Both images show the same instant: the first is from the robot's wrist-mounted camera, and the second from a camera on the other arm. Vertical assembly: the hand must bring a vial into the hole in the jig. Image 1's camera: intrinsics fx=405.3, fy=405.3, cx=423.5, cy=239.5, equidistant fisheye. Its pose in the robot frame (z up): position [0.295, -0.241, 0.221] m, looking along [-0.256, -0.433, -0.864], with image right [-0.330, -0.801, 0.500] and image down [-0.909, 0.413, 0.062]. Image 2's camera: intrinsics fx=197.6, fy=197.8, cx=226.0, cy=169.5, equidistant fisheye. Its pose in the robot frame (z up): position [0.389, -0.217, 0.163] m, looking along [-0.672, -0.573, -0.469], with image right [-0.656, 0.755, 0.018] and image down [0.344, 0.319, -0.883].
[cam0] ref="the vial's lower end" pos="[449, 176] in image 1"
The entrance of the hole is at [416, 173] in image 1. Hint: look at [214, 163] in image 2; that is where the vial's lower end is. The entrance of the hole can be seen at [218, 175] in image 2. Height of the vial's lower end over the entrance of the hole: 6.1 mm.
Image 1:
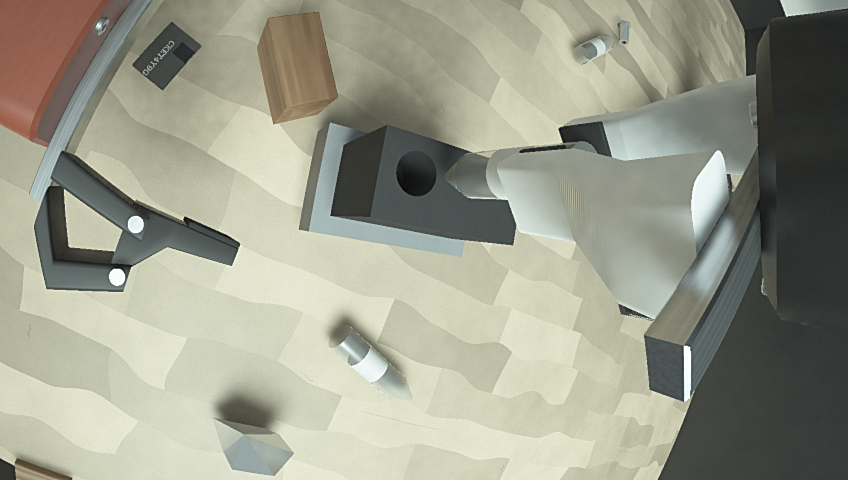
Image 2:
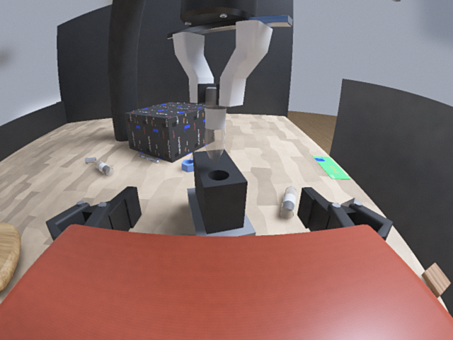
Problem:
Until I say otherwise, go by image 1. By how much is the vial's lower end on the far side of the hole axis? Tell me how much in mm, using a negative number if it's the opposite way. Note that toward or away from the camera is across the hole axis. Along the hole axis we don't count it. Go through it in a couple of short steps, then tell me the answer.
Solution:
Image 1: leading end at [449, 176], hole at [416, 173]
Image 2: leading end at [214, 163], hole at [218, 175]
Let g be the gap along the axis, d the offset away from image 1's camera, and s the offset downward in image 1
s ≈ 3.1 mm
In image 1 it looks 12.9 mm out along the axis: 0.49 g + 0.87 d - 0.02 s = 12.9
In image 2 it looks 10.8 mm out along the axis: 0.87 g + 0.41 d + 0.28 s = 10.8
Solving: g = 6.0 mm, d = 11.5 mm
So: +11.5

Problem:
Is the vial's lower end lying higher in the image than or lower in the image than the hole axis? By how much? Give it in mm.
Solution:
lower, 3.1 mm

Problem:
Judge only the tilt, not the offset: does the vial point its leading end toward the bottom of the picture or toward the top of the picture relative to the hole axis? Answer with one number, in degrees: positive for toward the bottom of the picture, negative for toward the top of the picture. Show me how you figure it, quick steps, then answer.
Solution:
Leading end at [449, 176]
20 mm back along its center line: [480, 175]
If it were straight, that would be at [479, 172]
The difference has a component of 2.4 px toward the bottom of the picture
At about 2.73 px/mm, that's 2.4 / 2.73 = 0.9 mm
Its tail end leans asin(0.9 / 20) = 3° that way, so its leading end points toward the top of the picture
So: -3
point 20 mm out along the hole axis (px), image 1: [443, 169]
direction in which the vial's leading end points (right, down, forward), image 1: [-0.52, -0.10, 0.85]
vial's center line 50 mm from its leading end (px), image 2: [215, 108]
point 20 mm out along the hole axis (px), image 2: [218, 154]
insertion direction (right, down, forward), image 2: [-0.02, 0.88, 0.47]
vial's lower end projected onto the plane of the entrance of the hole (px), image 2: [214, 169]
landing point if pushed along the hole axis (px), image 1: [441, 177]
